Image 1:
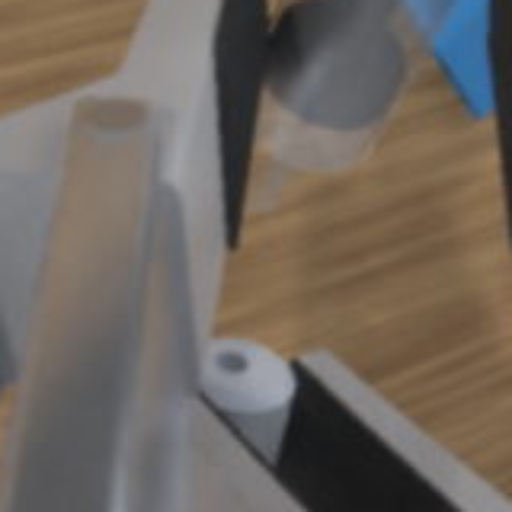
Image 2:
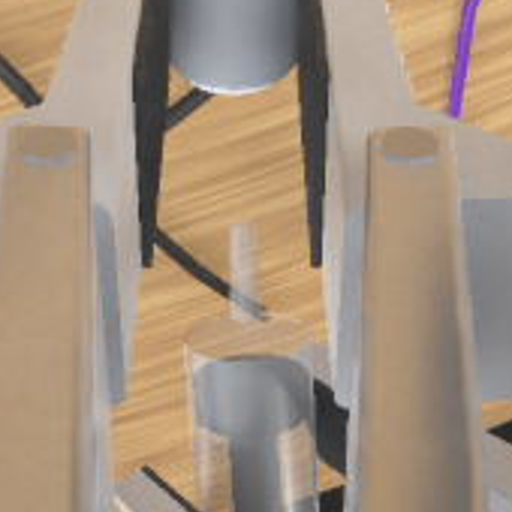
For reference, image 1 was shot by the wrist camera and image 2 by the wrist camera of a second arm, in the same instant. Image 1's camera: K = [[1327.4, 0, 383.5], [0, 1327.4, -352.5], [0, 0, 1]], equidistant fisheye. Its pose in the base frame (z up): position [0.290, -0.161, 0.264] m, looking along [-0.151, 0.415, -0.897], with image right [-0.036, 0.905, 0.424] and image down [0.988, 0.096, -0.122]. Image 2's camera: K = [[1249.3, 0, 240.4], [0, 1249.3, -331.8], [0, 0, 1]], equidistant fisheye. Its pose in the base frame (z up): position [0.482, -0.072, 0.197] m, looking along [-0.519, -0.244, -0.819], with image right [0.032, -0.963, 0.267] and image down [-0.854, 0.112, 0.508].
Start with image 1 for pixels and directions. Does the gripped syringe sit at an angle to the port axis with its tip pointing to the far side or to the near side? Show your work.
If it were straight, the gripped syringe would be seen about 59° from end-on
It's seen about 43° from end-on
Its rear end leans 59 - 43 = 16° to the near side, so its tip points to the far side
Final answer: far side
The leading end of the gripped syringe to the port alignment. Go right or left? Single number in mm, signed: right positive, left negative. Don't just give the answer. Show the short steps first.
Tip at (260, 203), port at (231, 362)
Gap along the axis ≈ 26.2 mm
Pushed straight in, it lands at (226, 357)
Its miss has a component of 6.4 px left
Scale that way ≈ 7.41 px/mm
Offset = 6.4 / 7.41 = 0.9 mm
Final answer: 0.9
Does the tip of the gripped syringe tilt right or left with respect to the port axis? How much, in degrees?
left, 10 degrees
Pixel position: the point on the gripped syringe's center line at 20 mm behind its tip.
(313, 102)
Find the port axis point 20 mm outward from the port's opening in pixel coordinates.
(257, 246)
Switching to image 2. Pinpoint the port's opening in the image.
(240, 65)
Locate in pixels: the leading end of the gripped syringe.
(240, 222)
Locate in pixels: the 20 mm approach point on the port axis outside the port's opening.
(240, 191)
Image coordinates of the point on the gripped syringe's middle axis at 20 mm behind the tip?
(248, 352)
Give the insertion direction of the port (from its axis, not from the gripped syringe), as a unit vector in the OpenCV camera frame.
[0.00, -0.97, -0.22]
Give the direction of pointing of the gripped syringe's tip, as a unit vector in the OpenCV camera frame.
[-0.05, -0.99, 0.11]
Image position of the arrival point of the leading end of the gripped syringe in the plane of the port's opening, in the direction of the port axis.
(240, 60)
